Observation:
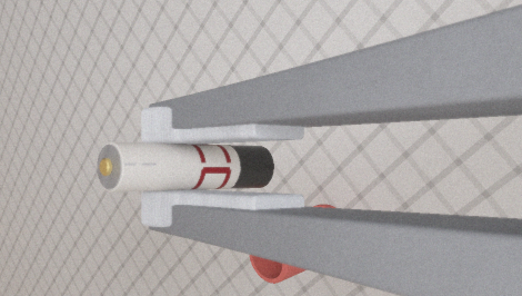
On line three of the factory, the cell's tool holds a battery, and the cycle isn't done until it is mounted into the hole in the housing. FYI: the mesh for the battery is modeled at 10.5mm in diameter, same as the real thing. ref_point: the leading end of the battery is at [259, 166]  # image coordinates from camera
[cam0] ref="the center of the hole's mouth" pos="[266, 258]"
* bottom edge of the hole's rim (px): [273, 278]
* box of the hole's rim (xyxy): [251, 239, 282, 278]
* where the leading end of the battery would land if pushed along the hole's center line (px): [284, 159]

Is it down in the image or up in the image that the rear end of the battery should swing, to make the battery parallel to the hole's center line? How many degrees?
11 deg down

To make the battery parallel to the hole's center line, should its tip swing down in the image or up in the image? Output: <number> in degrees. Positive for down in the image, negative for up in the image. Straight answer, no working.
-11

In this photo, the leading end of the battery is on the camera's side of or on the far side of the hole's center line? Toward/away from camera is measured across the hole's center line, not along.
camera's side

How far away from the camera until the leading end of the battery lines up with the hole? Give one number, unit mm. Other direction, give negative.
19.4
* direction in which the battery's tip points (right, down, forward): [0.82, 0.00, 0.57]
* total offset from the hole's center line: 30.1 mm
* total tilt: 12 deg
